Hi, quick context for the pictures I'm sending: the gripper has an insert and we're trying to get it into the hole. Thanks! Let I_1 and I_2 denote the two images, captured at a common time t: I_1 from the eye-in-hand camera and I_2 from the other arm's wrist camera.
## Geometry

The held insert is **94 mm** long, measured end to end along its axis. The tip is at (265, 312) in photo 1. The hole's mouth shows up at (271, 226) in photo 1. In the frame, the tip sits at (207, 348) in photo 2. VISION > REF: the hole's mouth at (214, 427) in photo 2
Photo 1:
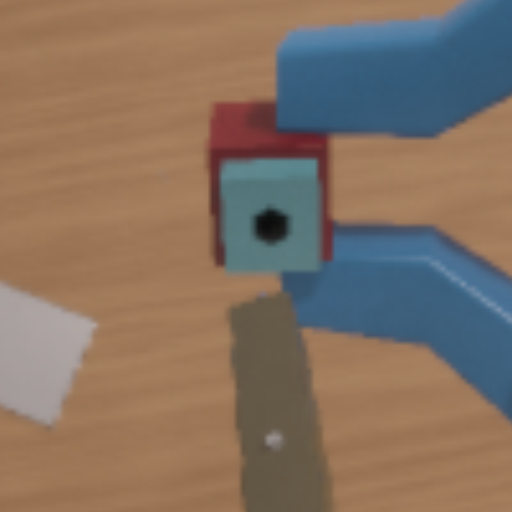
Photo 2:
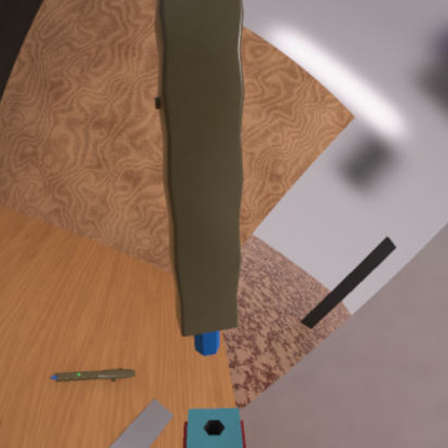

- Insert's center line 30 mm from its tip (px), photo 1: (289, 489)
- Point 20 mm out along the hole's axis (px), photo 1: (273, 306)
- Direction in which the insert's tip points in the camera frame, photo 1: [-0.14, -0.57, 0.81]
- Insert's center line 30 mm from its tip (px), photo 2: (199, 131)
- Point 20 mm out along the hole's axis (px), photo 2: (213, 346)
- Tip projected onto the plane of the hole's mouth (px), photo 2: (209, 424)
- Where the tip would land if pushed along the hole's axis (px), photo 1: (265, 234)
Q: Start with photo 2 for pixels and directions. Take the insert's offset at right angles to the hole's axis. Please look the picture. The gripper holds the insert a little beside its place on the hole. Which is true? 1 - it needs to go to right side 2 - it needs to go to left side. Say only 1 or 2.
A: 1
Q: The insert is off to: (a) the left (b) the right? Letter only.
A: a
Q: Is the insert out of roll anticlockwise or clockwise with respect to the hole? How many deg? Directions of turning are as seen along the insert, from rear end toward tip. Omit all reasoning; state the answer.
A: Anticlockwise, 13 degrees
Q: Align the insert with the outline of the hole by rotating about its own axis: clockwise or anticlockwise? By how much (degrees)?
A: Clockwise, 13 degrees
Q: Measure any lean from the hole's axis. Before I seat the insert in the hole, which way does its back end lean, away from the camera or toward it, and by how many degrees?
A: Toward the camera, by 3 degrees.
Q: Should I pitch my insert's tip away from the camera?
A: No.
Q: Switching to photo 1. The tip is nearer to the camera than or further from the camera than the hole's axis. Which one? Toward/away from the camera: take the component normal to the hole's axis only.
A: Further
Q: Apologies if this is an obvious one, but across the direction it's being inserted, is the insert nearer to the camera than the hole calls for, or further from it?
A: further
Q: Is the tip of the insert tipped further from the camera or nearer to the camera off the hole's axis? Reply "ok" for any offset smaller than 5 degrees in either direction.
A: ok
